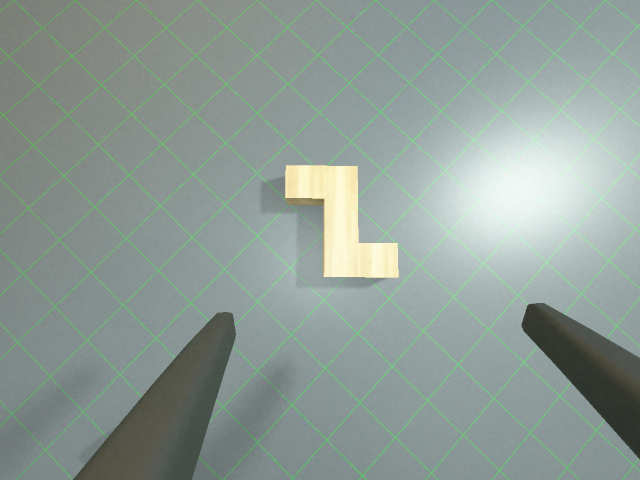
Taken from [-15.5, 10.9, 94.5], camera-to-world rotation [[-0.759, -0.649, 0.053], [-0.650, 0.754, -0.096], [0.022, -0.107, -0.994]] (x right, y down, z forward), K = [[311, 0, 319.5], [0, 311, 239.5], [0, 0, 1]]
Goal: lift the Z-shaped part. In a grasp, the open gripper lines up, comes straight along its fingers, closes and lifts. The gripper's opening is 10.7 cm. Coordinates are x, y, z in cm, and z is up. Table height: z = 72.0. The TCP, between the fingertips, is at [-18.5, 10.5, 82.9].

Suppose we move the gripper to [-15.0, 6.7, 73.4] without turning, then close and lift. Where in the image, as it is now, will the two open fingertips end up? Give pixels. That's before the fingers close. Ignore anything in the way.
[268, 224] and [423, 220]

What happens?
It's held firmly, and lifts cleanly.
